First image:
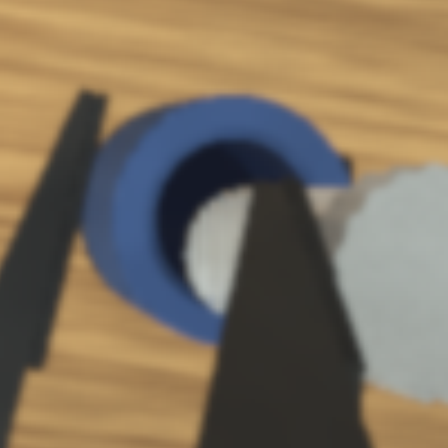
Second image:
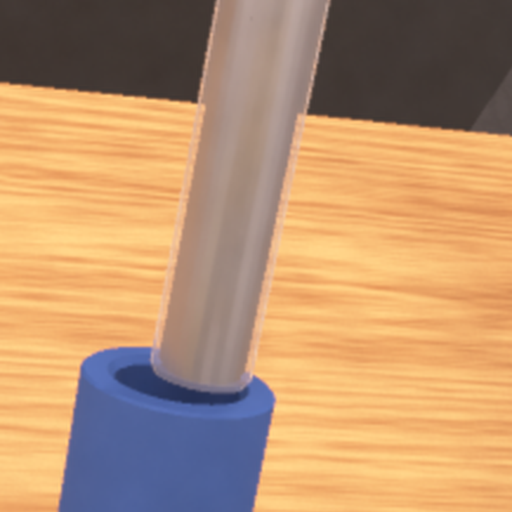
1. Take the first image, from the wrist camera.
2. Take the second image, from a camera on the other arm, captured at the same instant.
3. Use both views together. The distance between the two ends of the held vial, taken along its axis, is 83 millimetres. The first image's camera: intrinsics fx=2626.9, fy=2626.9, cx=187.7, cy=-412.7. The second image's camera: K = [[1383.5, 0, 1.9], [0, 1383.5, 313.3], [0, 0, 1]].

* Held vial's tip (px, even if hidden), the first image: (248, 254)
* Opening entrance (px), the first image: (235, 219)
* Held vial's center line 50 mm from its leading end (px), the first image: (349, 268)
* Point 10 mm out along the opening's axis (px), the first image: (249, 222)
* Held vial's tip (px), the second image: (199, 376)
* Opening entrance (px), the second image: (178, 378)
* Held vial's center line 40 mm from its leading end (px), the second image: (264, 41)
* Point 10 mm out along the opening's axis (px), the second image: (191, 300)
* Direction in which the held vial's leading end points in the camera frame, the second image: [-0.15, 0.95, 0.27]
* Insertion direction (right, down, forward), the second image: [-0.13, 0.95, 0.29]
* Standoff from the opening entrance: 0.0015 m
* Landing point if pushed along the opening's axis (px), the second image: (197, 388)
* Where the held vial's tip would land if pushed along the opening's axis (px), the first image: (246, 253)
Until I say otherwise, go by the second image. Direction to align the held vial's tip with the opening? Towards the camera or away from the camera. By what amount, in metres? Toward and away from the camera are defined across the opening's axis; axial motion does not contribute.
Away, 0.0023 m
